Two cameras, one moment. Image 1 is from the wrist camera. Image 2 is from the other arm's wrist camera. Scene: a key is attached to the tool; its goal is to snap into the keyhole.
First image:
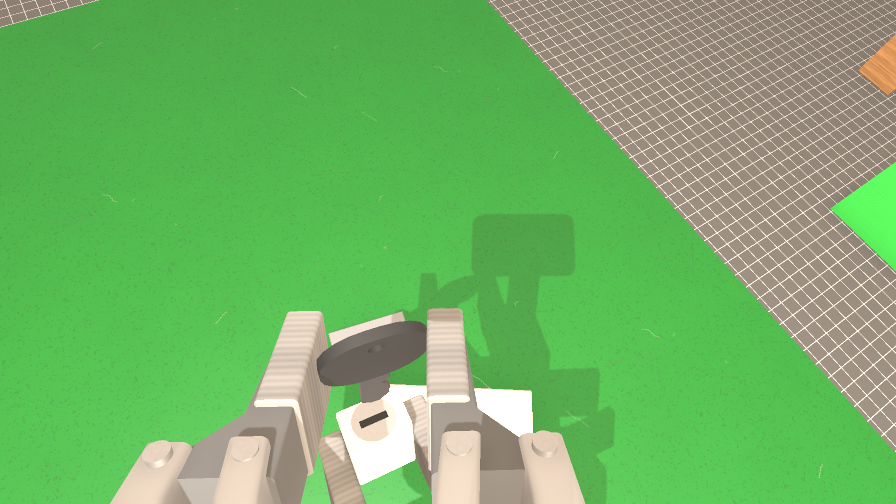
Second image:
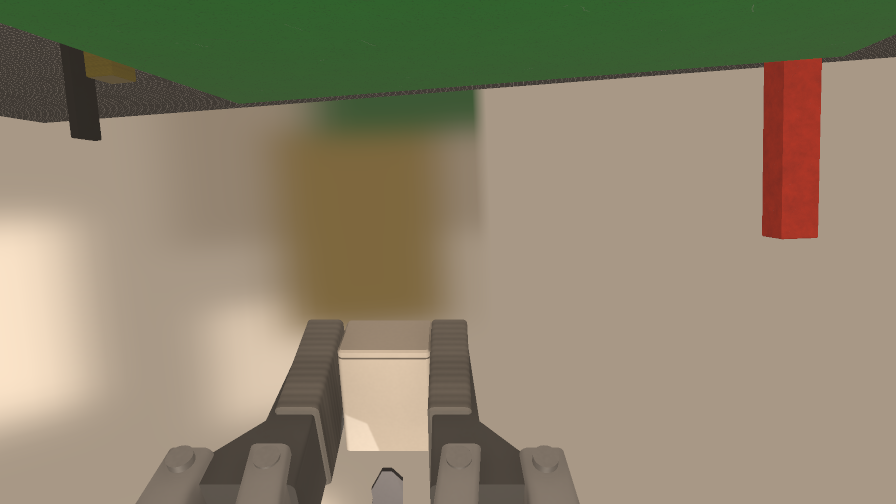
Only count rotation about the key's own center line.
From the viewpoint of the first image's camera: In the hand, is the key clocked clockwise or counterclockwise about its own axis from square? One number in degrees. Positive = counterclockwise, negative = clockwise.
+20
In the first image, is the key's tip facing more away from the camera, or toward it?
away
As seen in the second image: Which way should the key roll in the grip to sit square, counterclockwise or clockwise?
counterclockwise
